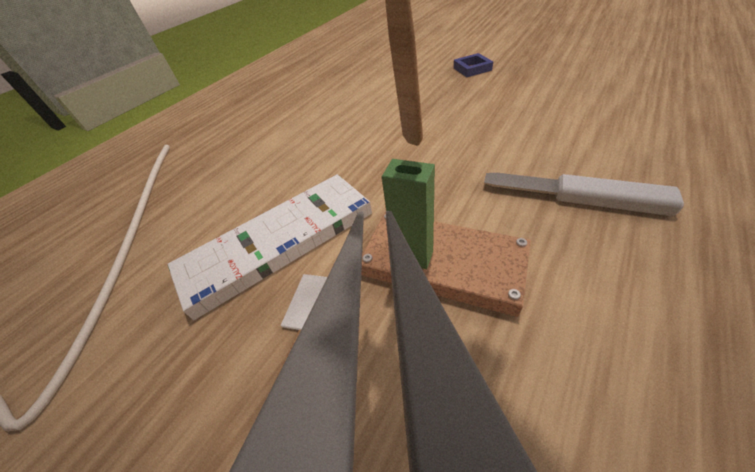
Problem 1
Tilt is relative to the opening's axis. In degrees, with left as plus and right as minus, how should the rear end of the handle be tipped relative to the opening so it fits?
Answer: -3°
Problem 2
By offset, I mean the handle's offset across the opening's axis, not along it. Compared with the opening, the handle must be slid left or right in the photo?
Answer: Left
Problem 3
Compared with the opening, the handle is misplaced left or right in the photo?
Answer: Right
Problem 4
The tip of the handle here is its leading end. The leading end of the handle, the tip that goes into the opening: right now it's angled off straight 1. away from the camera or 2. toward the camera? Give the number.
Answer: 1
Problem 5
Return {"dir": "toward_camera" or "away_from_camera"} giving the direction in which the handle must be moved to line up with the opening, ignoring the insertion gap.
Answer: {"dir": "toward_camera"}
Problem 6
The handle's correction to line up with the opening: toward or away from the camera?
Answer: Toward
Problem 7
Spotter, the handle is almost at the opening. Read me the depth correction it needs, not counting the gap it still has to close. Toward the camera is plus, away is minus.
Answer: +8.8 mm
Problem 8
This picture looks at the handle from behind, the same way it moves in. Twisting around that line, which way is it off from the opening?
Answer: Clockwise.
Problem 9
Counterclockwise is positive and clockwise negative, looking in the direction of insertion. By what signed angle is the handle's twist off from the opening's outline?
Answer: -18°
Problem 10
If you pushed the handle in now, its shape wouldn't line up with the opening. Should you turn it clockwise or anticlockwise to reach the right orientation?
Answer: Turn it anticlockwise.
